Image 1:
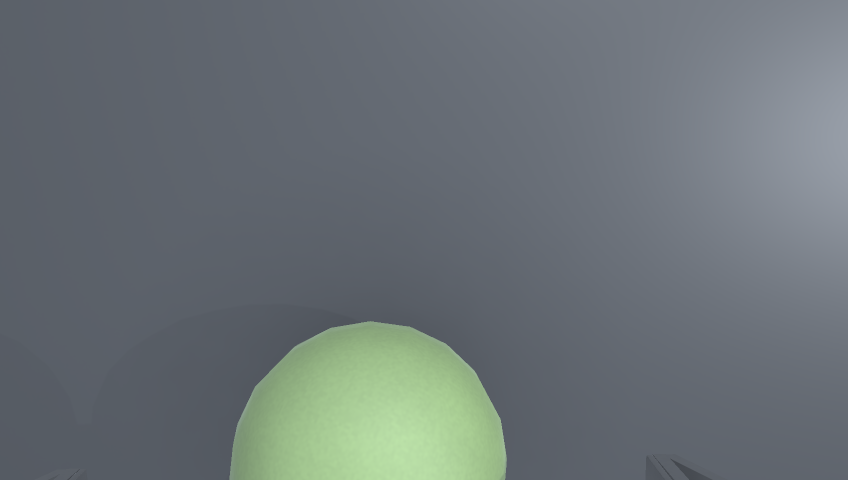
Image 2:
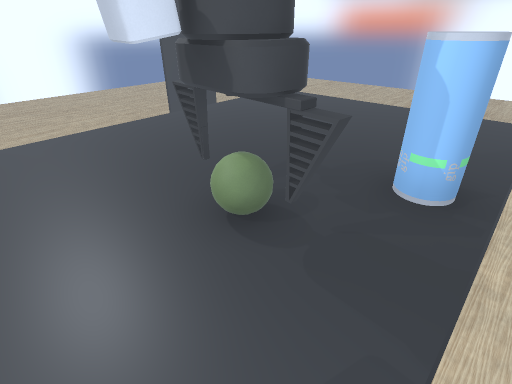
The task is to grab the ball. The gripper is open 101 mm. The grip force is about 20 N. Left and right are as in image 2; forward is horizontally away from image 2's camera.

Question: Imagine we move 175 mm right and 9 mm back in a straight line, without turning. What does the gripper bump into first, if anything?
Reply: The can
